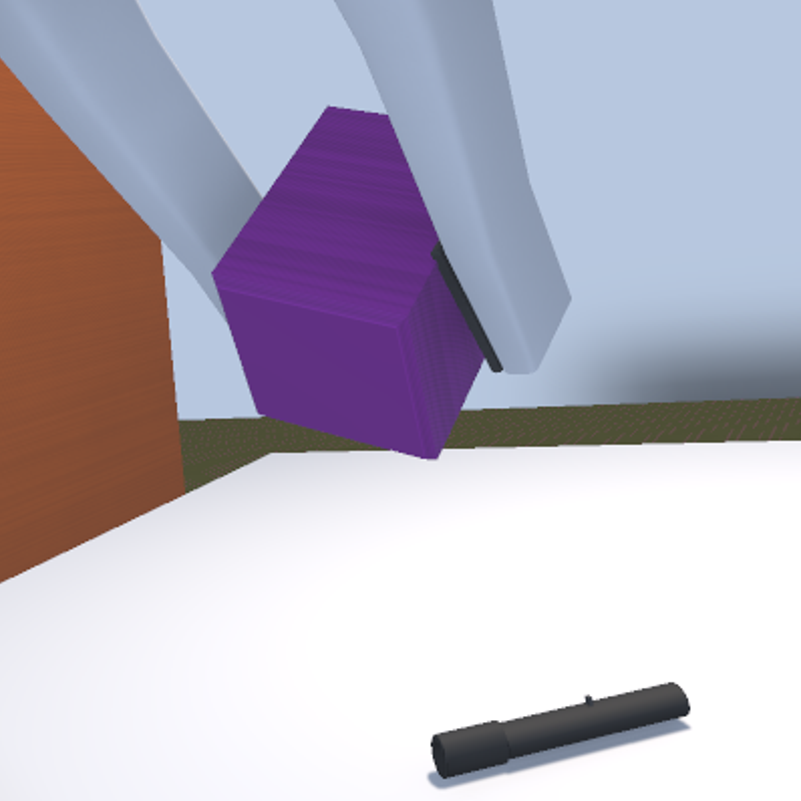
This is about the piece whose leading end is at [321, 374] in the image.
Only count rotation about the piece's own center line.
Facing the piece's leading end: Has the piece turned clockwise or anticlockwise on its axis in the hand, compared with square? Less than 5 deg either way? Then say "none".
clockwise
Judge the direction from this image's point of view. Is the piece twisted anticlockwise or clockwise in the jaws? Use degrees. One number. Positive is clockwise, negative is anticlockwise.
19
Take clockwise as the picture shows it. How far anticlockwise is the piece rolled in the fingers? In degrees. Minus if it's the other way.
-19
